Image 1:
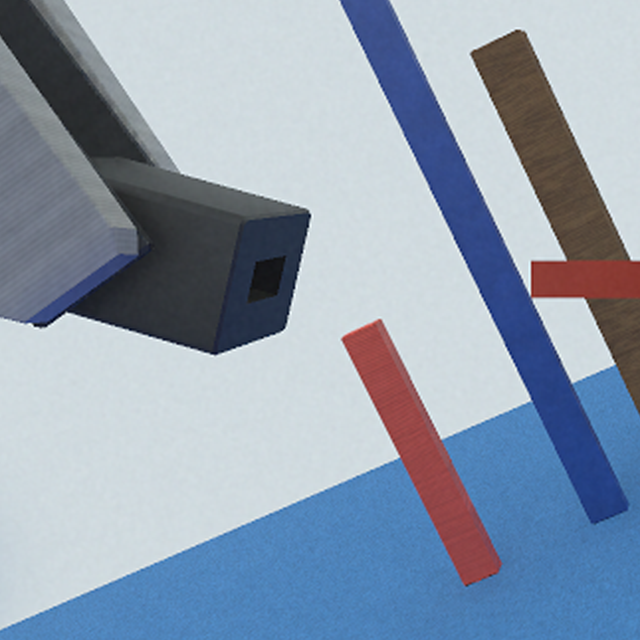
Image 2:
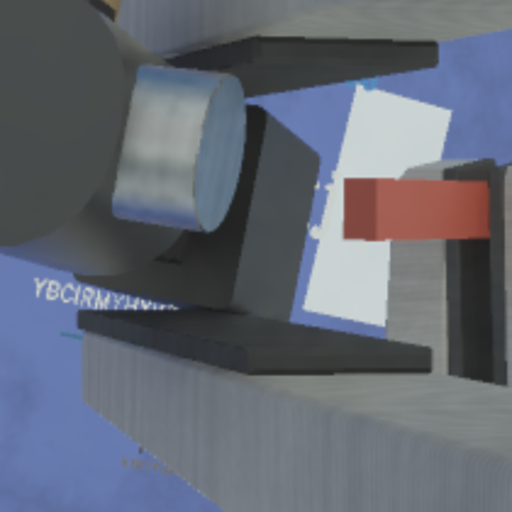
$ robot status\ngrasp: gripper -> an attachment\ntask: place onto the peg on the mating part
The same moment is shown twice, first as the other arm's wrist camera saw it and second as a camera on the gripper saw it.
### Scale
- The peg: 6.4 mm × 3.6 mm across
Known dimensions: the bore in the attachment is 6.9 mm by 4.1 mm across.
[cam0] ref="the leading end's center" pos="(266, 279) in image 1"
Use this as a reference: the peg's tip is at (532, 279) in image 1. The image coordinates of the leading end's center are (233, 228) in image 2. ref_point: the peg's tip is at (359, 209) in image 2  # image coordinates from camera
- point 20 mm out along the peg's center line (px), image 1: (324, 279)
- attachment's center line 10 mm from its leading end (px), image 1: (169, 251)
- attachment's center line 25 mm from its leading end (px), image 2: (150, 187)
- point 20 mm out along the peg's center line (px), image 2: (262, 208)
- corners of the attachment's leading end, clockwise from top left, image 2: (181, 133), (323, 152), (289, 328), (148, 301)
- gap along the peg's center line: 25.1 mm
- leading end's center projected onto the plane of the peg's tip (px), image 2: (359, 226)
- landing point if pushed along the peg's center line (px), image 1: (531, 279)

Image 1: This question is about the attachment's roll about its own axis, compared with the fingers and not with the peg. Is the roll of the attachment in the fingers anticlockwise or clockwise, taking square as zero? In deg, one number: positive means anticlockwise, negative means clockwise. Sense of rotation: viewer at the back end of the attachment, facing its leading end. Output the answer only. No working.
-8

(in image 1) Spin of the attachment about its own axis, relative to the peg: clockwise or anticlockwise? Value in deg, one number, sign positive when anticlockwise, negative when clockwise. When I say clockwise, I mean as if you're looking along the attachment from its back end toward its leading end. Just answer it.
-7

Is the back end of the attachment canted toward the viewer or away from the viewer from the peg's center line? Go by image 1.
away

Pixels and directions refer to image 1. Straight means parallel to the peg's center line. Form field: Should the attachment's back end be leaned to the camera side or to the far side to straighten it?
The back end should be leaned 8° to the camera side.

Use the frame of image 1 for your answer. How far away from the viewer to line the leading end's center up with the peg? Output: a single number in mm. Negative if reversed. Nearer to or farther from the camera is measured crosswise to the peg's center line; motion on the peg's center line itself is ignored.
1.8

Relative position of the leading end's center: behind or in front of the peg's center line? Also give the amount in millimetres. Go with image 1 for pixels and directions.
1.8 mm in front

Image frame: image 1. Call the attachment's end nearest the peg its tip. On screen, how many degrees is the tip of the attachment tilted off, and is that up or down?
15°, down

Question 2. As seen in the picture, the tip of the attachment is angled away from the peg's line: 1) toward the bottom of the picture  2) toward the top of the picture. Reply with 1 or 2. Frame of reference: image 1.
1
